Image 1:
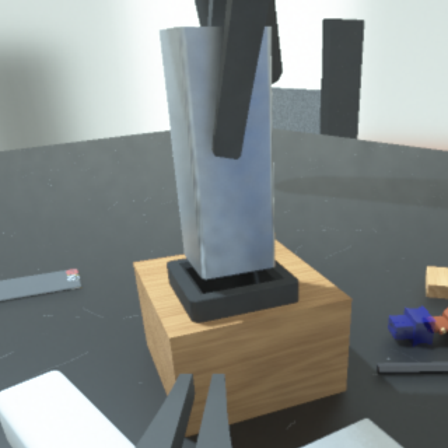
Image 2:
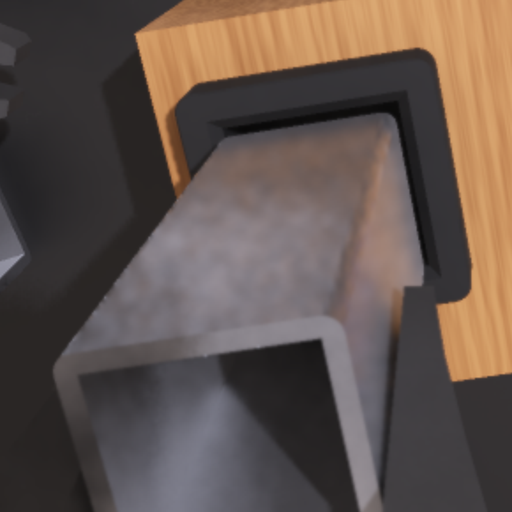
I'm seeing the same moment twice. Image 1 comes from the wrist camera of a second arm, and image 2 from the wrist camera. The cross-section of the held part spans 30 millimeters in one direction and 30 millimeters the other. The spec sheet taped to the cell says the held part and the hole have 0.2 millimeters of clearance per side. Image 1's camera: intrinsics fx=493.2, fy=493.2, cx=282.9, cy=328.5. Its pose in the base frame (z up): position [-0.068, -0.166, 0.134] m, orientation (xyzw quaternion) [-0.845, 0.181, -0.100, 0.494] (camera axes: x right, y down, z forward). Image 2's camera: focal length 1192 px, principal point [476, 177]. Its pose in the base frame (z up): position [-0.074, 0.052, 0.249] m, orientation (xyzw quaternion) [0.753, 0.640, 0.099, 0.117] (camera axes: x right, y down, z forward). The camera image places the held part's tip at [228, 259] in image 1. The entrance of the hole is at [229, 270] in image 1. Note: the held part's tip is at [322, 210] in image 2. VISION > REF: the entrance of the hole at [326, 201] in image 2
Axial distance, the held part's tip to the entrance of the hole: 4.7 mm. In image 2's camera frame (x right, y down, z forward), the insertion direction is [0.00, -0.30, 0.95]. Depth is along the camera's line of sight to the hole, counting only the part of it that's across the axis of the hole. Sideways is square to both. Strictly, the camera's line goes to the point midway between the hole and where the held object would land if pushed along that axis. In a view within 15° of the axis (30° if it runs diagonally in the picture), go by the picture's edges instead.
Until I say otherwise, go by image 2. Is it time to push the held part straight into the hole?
Yes. It's lined up and straight, so slide it straight in.
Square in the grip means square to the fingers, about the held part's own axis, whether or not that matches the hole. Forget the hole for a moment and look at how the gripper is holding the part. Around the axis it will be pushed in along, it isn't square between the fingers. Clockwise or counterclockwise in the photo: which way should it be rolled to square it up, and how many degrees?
clockwise, 9 degrees
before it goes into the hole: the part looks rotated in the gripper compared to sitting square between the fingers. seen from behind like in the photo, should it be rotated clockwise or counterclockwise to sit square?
clockwise
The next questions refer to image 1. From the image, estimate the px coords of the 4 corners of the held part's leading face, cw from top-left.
[183, 253], [250, 243], [277, 266], [203, 279]
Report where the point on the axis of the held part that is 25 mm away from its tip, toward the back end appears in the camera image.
[224, 198]
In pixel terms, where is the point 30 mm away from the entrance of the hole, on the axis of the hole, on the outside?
[224, 197]
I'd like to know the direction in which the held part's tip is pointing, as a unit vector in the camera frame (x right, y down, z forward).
[0.01, 0.87, 0.49]
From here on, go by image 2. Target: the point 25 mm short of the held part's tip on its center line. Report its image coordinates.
[301, 265]
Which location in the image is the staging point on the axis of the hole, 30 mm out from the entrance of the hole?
[301, 267]
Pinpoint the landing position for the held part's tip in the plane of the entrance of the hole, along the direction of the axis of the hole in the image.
[326, 201]
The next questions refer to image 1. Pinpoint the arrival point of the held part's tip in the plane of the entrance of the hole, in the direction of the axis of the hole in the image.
[229, 270]
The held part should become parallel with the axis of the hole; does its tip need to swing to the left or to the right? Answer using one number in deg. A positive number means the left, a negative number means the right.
0
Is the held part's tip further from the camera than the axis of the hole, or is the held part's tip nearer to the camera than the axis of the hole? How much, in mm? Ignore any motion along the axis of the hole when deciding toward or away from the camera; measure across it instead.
0 mm
